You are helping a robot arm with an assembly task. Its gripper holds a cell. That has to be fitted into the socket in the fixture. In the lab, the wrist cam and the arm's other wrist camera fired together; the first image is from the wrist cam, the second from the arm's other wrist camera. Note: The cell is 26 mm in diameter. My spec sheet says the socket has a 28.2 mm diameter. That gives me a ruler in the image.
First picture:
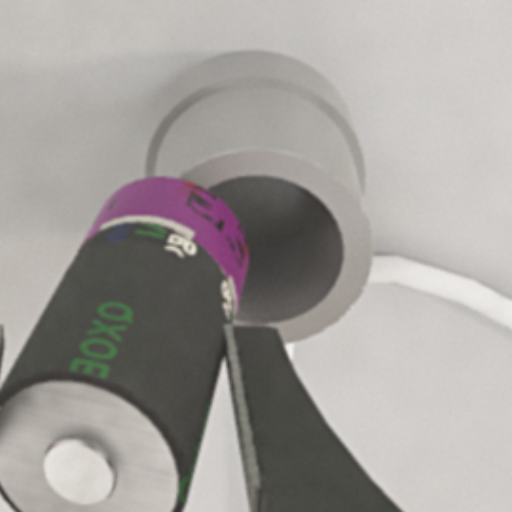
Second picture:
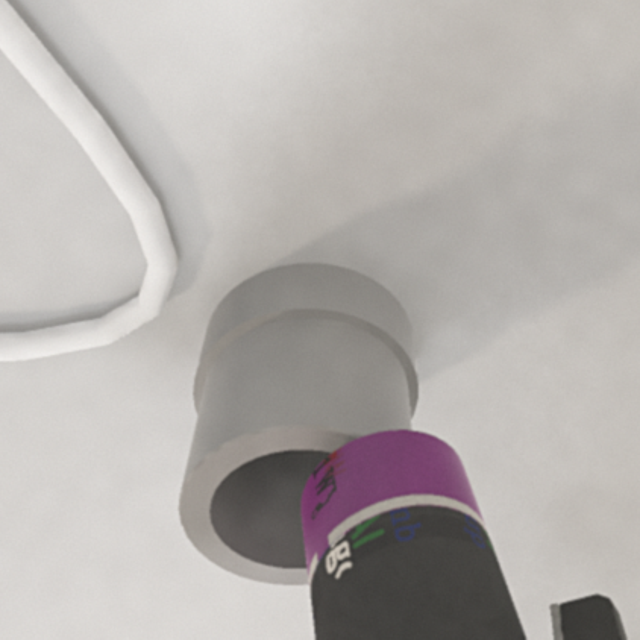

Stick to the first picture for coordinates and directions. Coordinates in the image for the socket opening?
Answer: (257, 251)
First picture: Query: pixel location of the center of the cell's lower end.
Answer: (170, 246)
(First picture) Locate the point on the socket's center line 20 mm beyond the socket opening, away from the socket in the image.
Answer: (261, 325)
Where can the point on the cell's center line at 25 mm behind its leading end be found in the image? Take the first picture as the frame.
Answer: (132, 338)
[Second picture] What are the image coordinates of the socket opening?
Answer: (300, 512)
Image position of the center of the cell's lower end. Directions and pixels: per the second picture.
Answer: (384, 493)
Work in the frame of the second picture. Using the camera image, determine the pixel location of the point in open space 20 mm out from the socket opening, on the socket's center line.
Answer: (292, 634)
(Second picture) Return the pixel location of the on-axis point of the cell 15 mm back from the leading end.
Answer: (403, 574)
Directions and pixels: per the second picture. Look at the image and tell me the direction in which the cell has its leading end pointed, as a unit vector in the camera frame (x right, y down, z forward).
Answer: [-0.24, -0.42, 0.88]
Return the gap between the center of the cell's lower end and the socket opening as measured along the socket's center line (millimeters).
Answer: 2.0
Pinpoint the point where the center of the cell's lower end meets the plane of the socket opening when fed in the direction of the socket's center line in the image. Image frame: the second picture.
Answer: (384, 483)
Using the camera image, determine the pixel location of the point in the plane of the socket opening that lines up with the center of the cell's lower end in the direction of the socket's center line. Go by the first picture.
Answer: (170, 240)
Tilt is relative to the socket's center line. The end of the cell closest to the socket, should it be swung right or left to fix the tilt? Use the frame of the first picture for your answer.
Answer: It should be swung left.
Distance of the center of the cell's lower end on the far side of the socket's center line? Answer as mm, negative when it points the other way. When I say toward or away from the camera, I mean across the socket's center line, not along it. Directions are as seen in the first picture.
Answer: -1.3
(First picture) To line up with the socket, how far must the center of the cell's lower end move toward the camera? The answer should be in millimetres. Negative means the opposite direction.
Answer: -1.3
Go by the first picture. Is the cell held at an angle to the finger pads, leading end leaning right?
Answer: Yes
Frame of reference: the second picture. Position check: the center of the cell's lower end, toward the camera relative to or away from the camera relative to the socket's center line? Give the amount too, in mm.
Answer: 6.1 mm toward
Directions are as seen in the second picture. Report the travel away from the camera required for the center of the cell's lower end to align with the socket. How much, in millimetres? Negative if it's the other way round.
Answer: +6.1
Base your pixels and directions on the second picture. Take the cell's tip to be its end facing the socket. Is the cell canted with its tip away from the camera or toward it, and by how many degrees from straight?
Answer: Tip away from the camera, 4°
